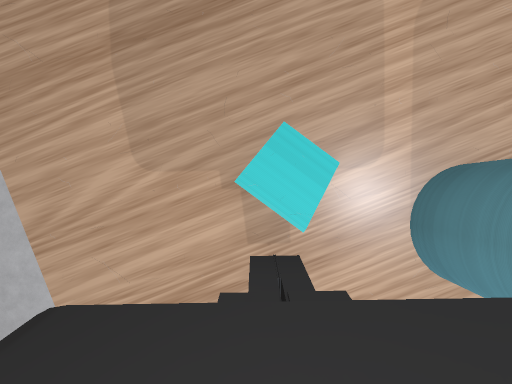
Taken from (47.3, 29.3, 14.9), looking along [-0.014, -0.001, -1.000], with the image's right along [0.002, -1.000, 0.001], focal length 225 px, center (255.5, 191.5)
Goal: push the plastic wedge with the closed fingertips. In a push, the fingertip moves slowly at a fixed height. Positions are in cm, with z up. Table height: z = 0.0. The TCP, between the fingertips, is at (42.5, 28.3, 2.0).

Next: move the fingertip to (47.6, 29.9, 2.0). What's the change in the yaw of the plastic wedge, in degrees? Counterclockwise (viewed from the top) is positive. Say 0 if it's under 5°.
-17

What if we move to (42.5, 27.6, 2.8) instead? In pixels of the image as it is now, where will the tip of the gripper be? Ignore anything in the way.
(287, 277)

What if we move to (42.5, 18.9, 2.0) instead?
(437, 272)

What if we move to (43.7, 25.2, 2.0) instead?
(327, 251)
